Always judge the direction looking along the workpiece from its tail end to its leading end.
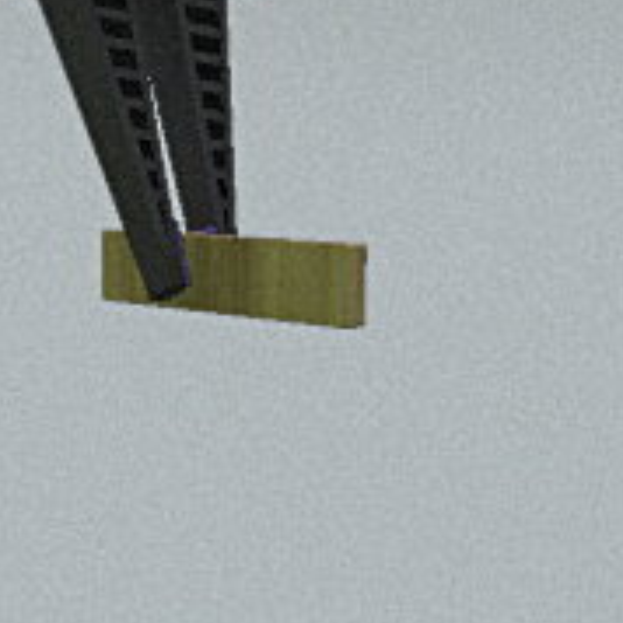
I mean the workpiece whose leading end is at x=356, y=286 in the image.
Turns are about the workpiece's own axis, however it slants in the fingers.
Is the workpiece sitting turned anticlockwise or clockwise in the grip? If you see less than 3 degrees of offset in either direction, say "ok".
Clockwise
